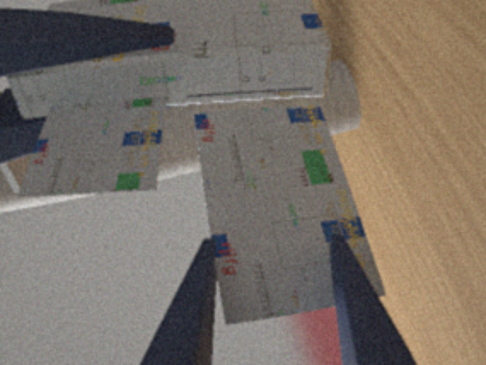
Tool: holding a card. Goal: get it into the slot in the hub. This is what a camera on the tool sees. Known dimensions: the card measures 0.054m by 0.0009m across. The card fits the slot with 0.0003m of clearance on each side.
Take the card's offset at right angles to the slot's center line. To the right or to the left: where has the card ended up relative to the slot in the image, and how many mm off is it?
To the right, 2 mm

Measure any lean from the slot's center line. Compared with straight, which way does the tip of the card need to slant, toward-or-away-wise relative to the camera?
Away from the camera

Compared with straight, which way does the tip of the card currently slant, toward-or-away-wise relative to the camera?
Toward the camera

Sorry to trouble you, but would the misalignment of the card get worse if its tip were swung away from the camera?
No

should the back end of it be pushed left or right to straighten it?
left

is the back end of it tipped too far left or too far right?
right

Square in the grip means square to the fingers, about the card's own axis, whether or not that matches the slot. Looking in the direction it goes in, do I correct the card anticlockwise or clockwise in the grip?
anticlockwise

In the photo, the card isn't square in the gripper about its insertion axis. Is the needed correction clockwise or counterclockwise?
Counterclockwise

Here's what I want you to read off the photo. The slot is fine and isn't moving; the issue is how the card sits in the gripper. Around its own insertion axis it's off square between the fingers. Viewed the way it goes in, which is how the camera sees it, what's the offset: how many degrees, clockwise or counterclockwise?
9.6 degrees clockwise

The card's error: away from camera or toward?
Away from the camera.

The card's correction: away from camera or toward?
Toward the camera.

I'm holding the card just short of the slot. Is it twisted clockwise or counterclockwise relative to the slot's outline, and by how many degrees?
Clockwise, 6.2 degrees.

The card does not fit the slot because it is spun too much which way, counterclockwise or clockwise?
clockwise
